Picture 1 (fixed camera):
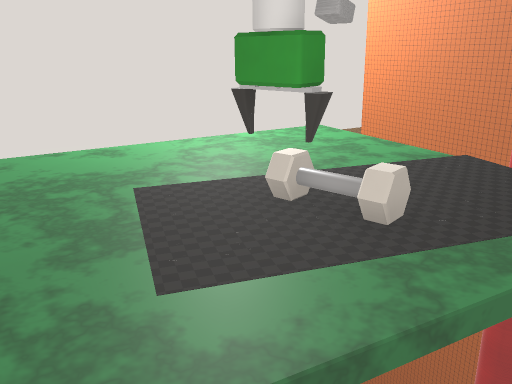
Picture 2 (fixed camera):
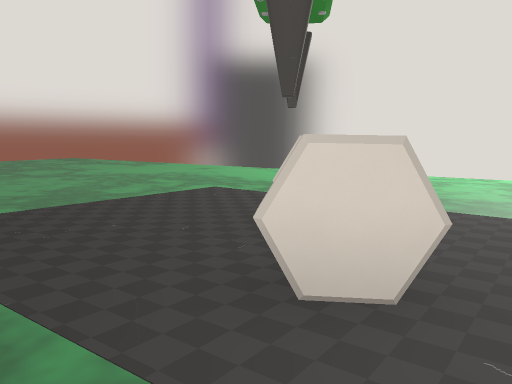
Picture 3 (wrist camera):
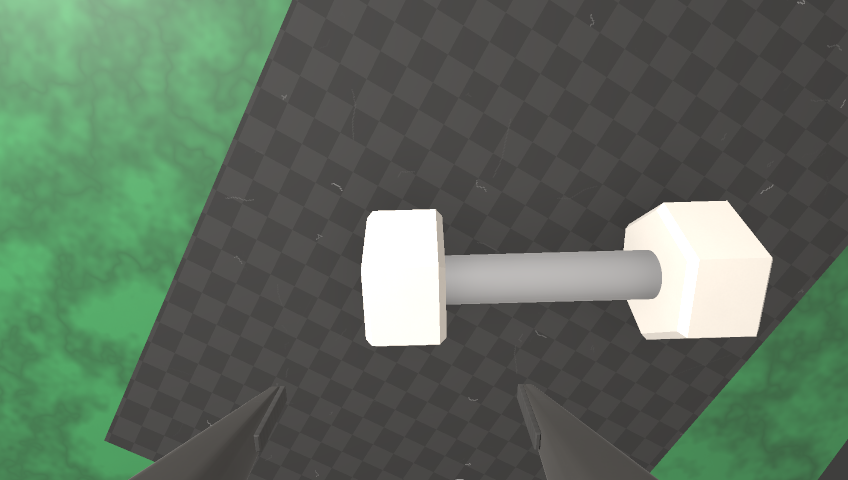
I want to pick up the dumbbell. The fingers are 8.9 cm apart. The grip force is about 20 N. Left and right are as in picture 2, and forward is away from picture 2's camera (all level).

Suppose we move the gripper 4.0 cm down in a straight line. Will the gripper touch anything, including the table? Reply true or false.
false
